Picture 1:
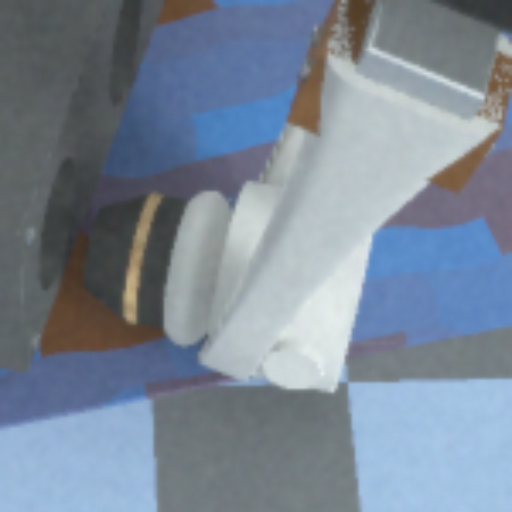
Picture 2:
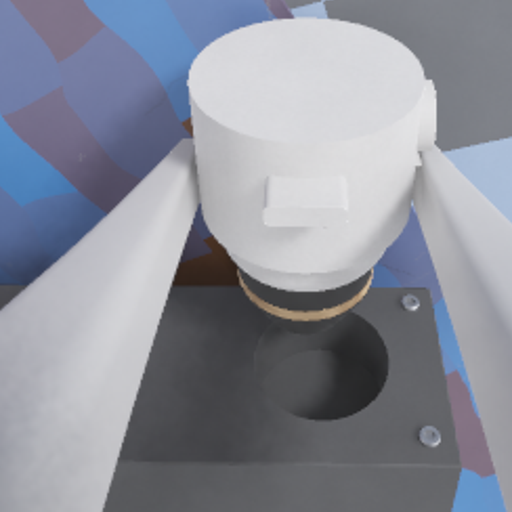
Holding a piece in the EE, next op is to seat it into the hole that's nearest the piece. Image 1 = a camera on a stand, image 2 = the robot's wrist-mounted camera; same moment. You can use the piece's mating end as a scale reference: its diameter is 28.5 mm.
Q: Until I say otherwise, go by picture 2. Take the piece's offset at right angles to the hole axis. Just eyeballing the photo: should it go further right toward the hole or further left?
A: It should go further right.
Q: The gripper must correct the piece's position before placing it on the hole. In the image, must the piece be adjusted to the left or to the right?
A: To the right
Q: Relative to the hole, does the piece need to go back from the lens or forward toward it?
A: Forward toward the lens, 9.6 mm.
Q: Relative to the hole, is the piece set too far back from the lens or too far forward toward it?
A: Too far back from the lens, 9.6 mm.
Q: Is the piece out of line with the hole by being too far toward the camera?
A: No
